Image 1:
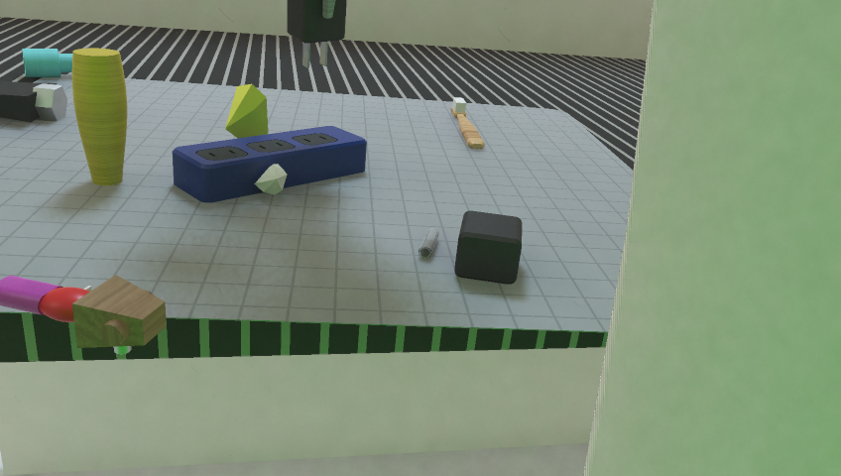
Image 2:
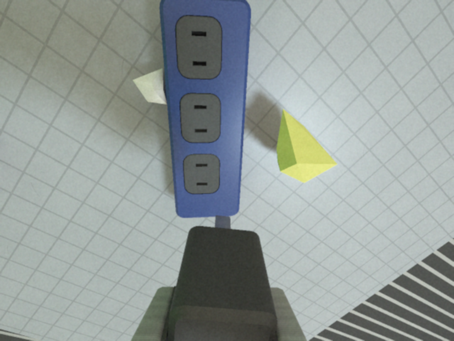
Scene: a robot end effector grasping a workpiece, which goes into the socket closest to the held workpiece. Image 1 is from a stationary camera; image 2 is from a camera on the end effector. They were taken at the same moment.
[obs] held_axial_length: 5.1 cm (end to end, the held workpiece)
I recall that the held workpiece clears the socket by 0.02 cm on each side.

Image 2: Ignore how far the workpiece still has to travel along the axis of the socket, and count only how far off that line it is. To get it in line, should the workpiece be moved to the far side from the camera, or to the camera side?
To the camera side, 4 mm.

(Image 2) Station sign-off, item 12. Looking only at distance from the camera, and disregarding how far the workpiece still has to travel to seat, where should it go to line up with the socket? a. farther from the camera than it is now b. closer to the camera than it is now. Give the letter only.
b

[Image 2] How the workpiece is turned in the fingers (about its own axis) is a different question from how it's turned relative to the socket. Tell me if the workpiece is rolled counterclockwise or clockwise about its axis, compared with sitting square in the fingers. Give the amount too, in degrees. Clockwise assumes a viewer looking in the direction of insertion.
clockwise, 6°

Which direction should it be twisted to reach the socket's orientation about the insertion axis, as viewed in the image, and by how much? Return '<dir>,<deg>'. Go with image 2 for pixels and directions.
counterclockwise,6

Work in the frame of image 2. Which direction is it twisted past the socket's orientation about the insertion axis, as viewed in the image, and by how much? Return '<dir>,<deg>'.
clockwise,6

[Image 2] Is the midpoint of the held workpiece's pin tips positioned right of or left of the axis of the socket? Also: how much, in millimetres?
right, 8 mm

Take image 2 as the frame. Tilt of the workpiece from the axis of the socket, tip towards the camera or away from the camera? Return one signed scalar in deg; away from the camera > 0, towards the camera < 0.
5

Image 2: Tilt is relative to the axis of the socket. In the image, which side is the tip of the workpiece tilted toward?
Right
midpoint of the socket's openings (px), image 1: [315, 139]
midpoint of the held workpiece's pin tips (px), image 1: [314, 66]
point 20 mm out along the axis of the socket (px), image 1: [316, 109]
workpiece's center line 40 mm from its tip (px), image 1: [316, 2]
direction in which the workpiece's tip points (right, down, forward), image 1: [-0.11, 0.86, 0.50]
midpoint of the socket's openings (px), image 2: [201, 174]
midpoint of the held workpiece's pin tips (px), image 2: [221, 229]
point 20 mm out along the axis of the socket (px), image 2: [202, 192]
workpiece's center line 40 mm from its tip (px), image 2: [219, 315]
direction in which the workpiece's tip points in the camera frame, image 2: [-0.01, -0.37, 0.93]
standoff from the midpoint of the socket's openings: 46 mm
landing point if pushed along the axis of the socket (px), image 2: [214, 179]
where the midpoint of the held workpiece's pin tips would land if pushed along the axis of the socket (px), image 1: [312, 135]
